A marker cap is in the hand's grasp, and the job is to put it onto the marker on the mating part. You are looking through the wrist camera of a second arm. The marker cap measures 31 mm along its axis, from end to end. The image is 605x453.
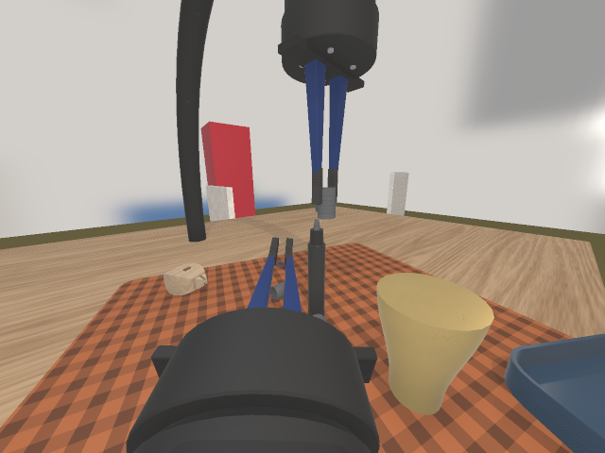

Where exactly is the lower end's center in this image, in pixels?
(326, 217)
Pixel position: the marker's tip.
(316, 219)
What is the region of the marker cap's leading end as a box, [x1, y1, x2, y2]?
[317, 215, 335, 219]
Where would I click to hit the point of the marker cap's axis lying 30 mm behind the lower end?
(326, 188)
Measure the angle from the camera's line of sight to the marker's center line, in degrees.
78°
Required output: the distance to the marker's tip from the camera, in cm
20.3 cm
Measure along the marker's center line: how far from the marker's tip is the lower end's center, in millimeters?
0 mm
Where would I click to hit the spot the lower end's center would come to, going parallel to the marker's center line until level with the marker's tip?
(326, 217)
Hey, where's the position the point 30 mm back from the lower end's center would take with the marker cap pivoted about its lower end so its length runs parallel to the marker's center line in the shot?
(326, 188)
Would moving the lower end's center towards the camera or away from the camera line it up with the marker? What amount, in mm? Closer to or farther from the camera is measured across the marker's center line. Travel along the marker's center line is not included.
Unclear from this view: probably between 24 mm towards and 4 mm towards. A closer look or another angle would help.
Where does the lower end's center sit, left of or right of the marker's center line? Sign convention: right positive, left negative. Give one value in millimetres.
10
